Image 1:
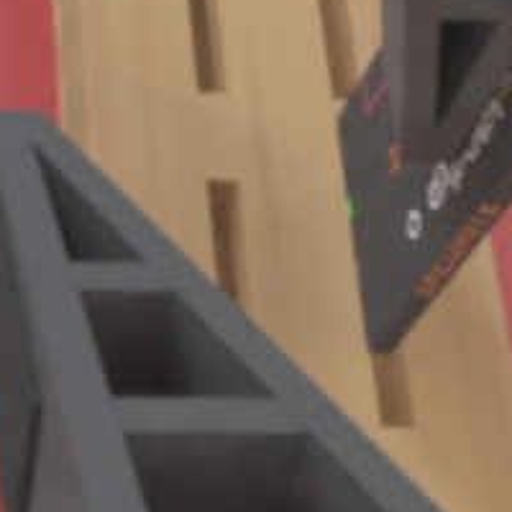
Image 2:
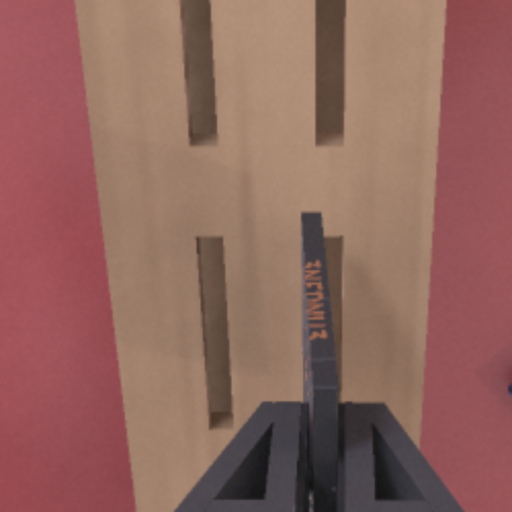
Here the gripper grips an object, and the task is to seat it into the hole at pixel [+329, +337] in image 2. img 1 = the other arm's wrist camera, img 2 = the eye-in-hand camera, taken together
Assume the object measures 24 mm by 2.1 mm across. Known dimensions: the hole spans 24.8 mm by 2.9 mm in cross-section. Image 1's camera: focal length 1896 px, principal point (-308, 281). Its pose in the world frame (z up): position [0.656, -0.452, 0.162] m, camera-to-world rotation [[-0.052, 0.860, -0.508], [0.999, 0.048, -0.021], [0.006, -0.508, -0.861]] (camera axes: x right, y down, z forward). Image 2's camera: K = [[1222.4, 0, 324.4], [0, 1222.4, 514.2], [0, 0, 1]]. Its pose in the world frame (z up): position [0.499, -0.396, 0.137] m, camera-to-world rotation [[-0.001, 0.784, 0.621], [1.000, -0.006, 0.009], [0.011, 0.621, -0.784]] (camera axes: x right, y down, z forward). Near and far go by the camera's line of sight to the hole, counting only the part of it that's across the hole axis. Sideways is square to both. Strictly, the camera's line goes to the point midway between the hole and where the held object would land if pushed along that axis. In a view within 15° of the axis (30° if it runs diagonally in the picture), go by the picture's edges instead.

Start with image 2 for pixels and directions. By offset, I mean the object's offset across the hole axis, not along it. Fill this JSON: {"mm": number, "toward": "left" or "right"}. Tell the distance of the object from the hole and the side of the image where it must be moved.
{"mm": 2, "toward": "right"}
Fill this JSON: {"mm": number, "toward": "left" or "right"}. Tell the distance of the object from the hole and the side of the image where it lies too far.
{"mm": 2, "toward": "left"}
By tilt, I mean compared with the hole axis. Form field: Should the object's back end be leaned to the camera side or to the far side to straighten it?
The back end should be leaned 2° to the camera side.
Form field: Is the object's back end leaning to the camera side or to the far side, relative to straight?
The back end leans 2° to the far side.
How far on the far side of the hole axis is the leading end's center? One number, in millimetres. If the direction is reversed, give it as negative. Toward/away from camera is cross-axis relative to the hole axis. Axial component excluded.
-5
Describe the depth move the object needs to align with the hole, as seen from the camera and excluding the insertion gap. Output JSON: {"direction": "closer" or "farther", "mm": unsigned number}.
{"direction": "farther", "mm": 5}
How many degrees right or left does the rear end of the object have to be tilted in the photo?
2° left.
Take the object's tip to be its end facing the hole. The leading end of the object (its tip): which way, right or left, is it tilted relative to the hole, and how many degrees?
Left, 2°
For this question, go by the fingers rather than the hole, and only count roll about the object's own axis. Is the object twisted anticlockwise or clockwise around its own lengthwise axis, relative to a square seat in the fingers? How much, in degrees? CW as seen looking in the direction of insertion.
0°
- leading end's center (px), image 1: (361, 234)
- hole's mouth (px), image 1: (378, 302)
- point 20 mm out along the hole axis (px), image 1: (458, 177)
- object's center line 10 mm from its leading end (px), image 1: (402, 174)
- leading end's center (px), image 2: (311, 314)
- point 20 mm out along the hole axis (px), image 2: (332, 439)
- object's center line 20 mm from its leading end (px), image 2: (319, 421)
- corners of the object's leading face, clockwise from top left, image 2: (300, 211), (321, 210), (321, 405), (303, 405)
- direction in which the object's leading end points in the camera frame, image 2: [-0.05, -0.64, 0.77]
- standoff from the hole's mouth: 3 mm
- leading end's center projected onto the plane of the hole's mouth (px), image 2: (311, 298)
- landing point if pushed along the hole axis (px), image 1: (349, 254)
